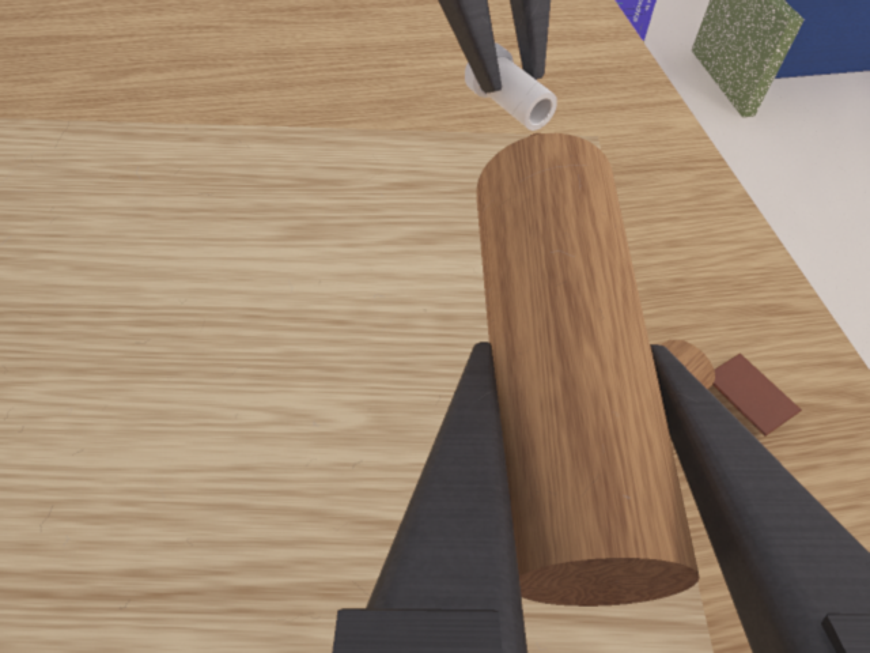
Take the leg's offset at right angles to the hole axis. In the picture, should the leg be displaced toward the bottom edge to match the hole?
No

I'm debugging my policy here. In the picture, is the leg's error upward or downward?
Downward

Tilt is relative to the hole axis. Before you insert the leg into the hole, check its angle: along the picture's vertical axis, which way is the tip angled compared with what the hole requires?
Up

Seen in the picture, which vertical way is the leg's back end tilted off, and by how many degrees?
Down, 23°

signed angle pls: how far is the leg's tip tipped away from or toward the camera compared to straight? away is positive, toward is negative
+25°

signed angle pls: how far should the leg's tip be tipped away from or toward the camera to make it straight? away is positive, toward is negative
-25°
